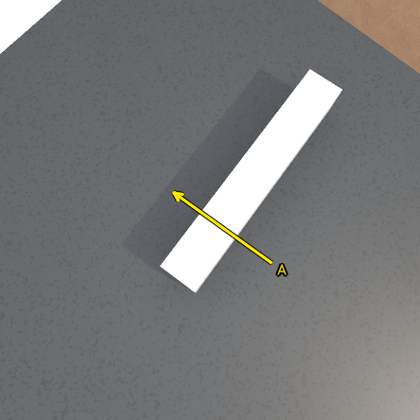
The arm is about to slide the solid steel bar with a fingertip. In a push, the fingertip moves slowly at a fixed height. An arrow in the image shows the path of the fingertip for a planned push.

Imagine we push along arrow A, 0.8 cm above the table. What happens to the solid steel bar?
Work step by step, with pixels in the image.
The push goes from (271, 262) to (174, 193).
In the image, it goes mostly left.
The center of mass is at (253, 180).
The push's line passes below the center of mass.
Pushing left, below the center of mass, turns it clockwise.
Answer: It slides, and turns clockwise by about 40° (seen from above).
